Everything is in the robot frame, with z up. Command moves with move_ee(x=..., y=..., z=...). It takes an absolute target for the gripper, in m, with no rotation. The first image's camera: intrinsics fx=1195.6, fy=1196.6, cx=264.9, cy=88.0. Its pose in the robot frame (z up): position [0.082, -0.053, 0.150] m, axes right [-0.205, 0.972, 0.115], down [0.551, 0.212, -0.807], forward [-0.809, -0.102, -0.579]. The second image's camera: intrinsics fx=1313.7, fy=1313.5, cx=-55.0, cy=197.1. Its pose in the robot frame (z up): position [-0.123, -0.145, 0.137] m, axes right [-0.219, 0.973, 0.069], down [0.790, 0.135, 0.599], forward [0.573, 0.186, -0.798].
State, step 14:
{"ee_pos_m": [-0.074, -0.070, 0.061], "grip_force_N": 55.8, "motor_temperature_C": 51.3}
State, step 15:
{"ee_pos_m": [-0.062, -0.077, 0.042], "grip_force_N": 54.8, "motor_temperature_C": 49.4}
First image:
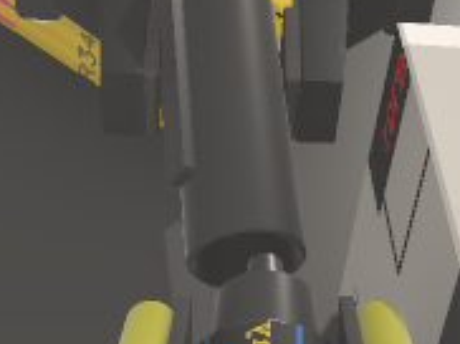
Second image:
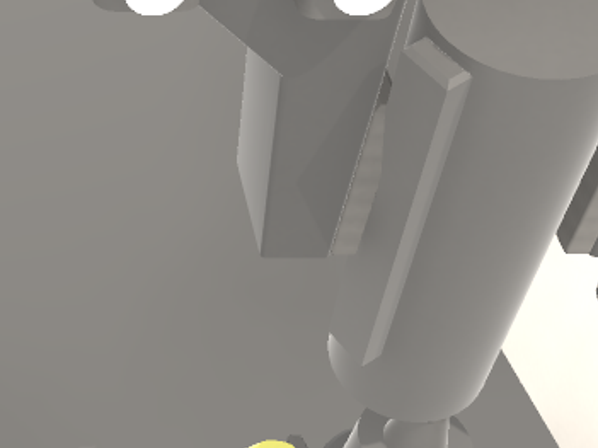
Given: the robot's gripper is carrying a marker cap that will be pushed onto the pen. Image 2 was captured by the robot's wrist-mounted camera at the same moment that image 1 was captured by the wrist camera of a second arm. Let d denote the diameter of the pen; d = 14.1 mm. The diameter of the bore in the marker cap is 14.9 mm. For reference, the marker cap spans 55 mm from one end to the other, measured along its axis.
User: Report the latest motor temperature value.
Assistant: 49.4 C
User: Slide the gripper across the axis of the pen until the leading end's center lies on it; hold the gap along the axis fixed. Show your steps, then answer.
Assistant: Now at [-0.062, -0.077, 0.042]
Move by [0.000, 0.002, 0.005]
x: -0.062 + 0.000 = -0.062
y: -0.077 + 0.002 = -0.075
z: 0.042 + 0.005 = 0.047
Final answer: move_ee(x=-0.062, y=-0.075, z=0.047)
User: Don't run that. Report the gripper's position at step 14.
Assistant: [-0.074, -0.070, 0.061]
